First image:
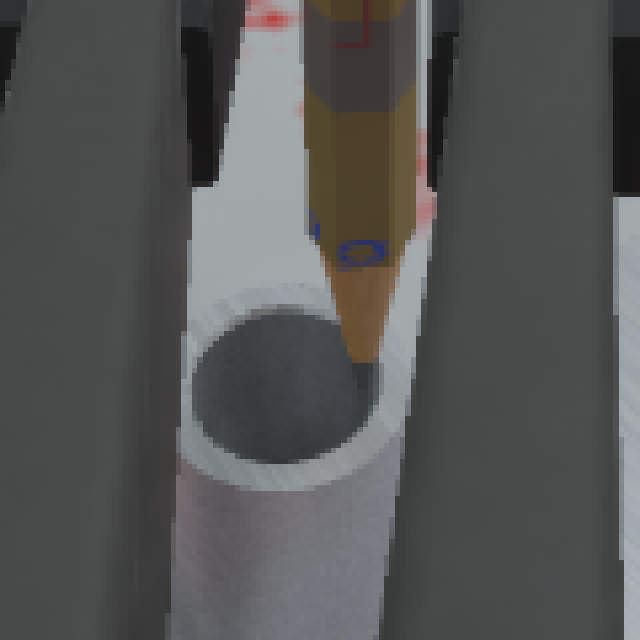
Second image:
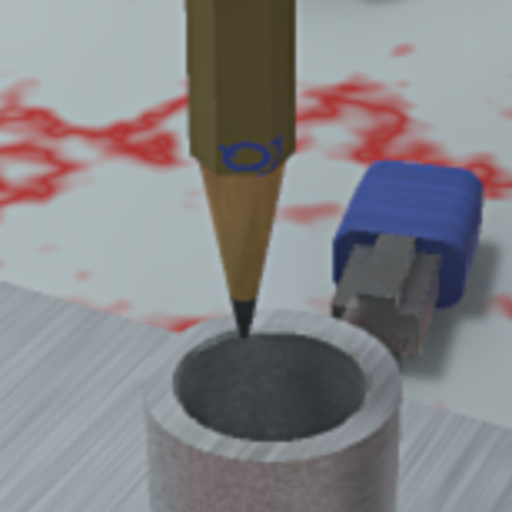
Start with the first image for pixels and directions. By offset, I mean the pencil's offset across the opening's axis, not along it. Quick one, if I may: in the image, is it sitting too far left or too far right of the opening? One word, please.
right
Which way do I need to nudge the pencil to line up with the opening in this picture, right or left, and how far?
Left, 7 mm
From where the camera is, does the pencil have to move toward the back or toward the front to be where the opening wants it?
back
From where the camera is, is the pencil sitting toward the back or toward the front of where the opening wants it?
front
